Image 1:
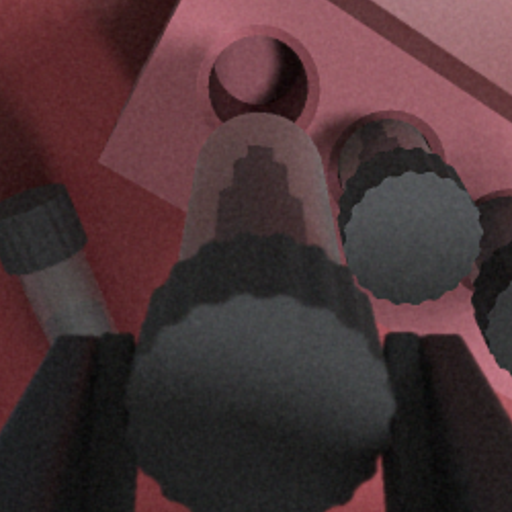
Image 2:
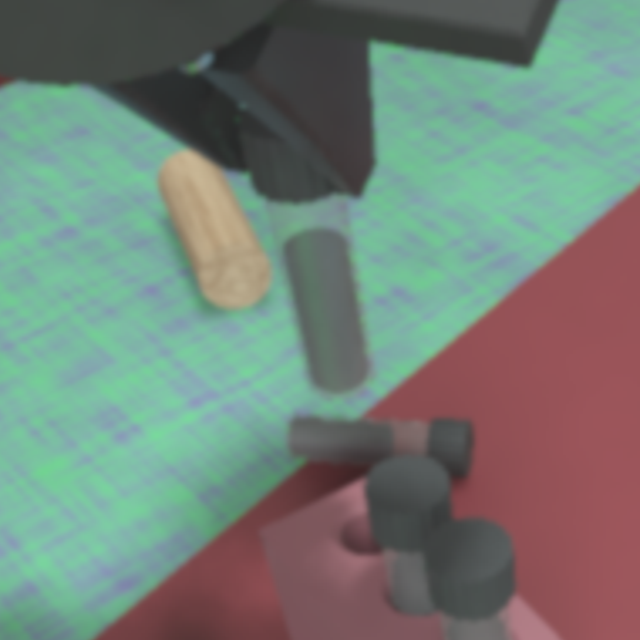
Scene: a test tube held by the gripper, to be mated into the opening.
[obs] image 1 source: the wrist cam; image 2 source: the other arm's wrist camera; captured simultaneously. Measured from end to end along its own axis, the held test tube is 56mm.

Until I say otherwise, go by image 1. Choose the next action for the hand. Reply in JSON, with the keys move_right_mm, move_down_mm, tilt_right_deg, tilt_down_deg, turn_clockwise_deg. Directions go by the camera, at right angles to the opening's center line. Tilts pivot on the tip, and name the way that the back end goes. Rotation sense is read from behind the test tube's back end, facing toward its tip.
{"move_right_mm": 0.0, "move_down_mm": 0.0, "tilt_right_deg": 0, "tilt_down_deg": 0, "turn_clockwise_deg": 0}
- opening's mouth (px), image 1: [258, 90]
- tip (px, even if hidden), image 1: [259, 176]
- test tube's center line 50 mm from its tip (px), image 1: [259, 380]
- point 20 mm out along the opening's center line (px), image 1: [258, 124]
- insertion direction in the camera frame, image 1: [-0.02, -0.52, 0.85]
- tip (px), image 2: [341, 379]
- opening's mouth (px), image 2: [370, 528]
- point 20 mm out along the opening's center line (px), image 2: [357, 464]
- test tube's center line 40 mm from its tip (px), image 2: [306, 200]
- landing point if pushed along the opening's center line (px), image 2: [370, 528]
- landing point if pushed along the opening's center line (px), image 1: [258, 90]
